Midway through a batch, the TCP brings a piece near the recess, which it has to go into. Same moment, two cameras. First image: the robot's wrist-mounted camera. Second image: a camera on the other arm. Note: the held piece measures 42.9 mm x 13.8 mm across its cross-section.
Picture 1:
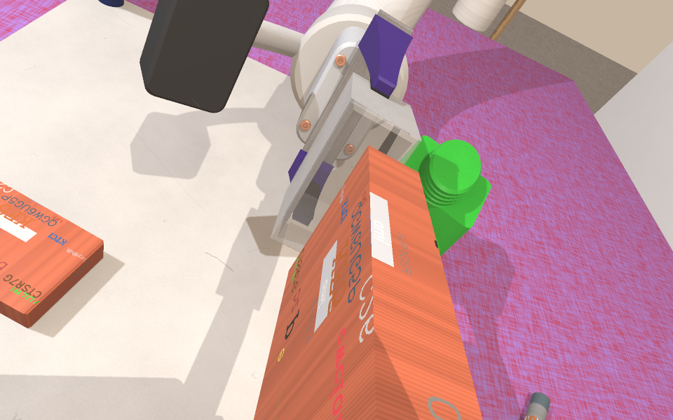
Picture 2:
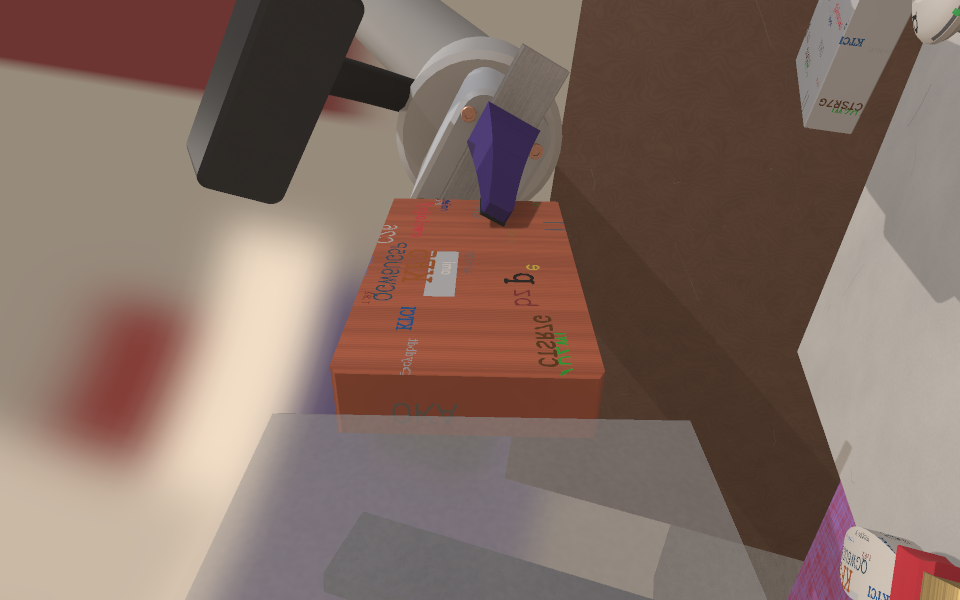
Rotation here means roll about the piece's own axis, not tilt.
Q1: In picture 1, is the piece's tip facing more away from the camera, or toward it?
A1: Away

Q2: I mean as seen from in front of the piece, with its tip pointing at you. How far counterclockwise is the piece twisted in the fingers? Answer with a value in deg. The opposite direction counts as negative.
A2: 28

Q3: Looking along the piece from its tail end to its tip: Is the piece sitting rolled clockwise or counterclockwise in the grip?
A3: Clockwise

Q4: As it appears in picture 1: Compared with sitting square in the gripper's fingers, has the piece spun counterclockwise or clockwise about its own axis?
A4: Clockwise
